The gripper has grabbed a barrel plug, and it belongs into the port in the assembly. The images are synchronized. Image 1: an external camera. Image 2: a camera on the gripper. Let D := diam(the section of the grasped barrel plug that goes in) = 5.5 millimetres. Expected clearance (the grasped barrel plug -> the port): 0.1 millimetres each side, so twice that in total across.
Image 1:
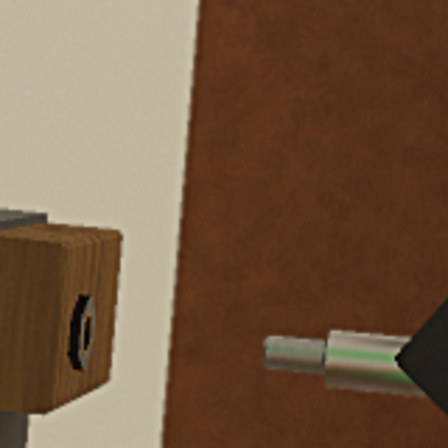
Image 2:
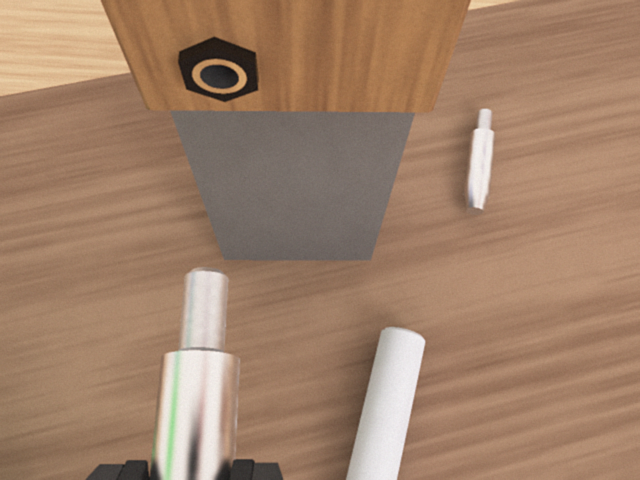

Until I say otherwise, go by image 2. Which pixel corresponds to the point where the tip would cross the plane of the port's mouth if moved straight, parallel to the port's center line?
[220, 76]
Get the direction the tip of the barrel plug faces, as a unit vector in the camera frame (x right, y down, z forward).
[-0.01, -0.93, 0.38]
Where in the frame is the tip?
[206, 272]
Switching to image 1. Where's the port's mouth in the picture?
[87, 333]
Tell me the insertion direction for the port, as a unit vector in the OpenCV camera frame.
[-0.98, -0.06, 0.18]
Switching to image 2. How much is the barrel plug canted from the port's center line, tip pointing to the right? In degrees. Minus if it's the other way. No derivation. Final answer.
0
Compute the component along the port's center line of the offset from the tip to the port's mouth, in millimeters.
30.3
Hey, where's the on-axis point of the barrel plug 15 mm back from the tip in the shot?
[198, 392]
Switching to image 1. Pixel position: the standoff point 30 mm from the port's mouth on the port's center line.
[261, 351]
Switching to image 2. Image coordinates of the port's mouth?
[219, 76]
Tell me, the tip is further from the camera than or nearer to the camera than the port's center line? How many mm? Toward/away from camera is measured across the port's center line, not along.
0.0 mm
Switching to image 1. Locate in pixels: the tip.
[263, 351]
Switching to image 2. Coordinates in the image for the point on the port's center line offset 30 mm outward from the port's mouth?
[206, 269]
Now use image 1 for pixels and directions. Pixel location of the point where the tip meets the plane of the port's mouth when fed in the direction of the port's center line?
[87, 333]
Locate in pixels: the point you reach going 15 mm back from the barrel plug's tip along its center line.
[352, 360]
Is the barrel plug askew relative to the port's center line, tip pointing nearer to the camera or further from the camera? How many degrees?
0 deg
